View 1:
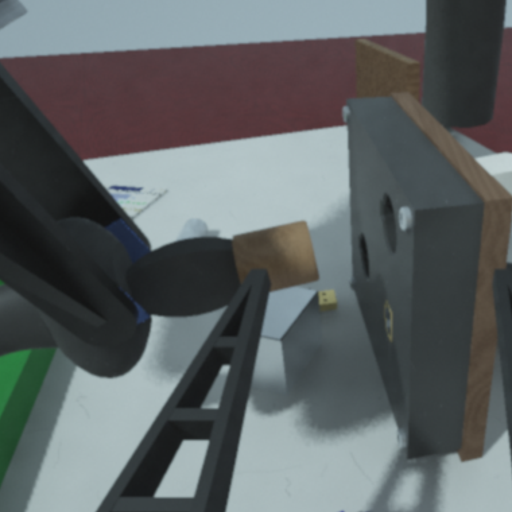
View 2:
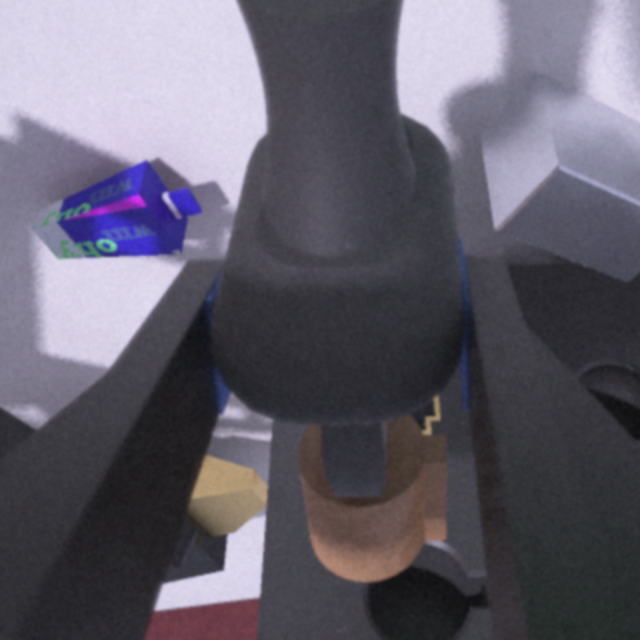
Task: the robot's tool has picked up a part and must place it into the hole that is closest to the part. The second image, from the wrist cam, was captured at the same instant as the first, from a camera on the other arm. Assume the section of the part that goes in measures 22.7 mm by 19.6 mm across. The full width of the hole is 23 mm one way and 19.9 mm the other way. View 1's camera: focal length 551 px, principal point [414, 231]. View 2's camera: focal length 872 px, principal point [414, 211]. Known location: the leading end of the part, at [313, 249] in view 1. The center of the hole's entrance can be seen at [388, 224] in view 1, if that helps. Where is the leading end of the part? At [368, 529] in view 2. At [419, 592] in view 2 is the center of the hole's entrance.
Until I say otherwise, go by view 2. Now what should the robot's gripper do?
Tilt the part's rear end 7° towards the camera, pivoting on its leading end. Turn it 2° counterclockwise, as seen from its rear end. Shift the part 8.9 mm right and 0.9 mm towards the camera. Then guide it straight in.
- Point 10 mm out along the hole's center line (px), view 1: [359, 227]
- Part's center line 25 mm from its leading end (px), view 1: [231, 268]
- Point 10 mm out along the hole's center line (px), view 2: [420, 571]
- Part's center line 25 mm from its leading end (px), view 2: [361, 439]
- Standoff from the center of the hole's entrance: 26.4 mm
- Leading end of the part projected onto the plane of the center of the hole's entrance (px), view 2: [372, 588]
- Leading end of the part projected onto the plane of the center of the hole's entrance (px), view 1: [395, 240]

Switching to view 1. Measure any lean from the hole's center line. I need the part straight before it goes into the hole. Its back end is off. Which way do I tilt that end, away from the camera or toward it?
Toward the camera.

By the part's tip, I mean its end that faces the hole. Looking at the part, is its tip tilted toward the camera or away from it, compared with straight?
toward

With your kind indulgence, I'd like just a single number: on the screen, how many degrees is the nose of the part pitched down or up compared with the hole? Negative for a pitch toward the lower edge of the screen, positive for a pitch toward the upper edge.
+6°
